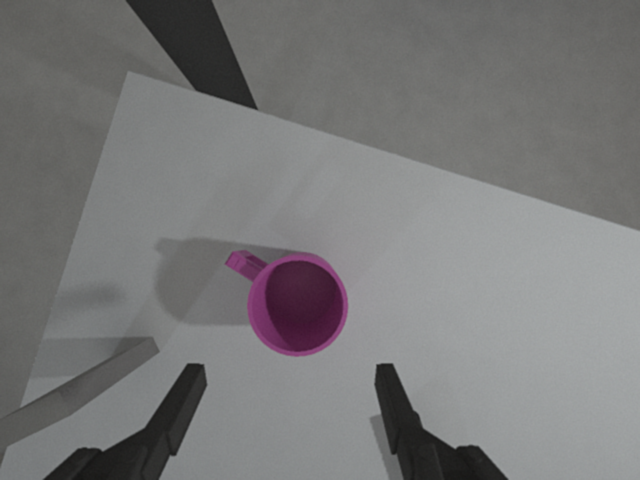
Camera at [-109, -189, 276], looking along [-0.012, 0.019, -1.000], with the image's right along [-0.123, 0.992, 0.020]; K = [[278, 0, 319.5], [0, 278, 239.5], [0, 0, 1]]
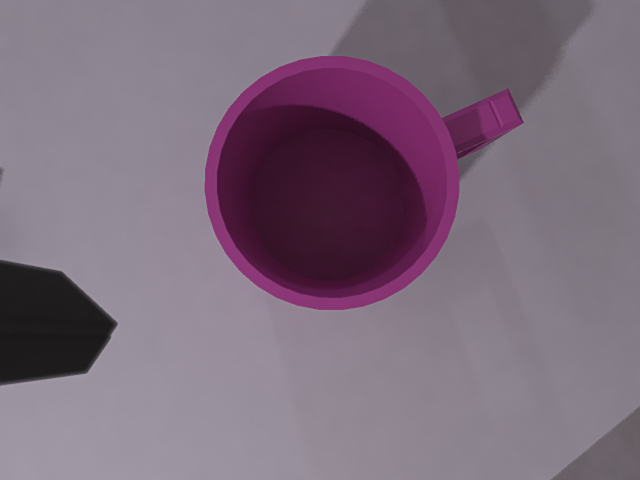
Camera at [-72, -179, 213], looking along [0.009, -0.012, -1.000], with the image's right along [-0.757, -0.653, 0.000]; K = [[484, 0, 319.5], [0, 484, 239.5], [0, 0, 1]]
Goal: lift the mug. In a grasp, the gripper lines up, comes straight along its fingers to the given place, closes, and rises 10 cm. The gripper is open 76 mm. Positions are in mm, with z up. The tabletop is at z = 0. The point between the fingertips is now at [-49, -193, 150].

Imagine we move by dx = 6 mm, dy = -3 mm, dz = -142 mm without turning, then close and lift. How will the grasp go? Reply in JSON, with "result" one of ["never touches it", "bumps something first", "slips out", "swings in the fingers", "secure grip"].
{"result": "secure grip"}

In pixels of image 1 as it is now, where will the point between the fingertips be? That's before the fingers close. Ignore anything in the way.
[300, 309]

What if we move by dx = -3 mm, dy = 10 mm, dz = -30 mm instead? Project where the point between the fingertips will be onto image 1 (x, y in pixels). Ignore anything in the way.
[314, 345]

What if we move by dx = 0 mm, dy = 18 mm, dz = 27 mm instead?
[334, 416]
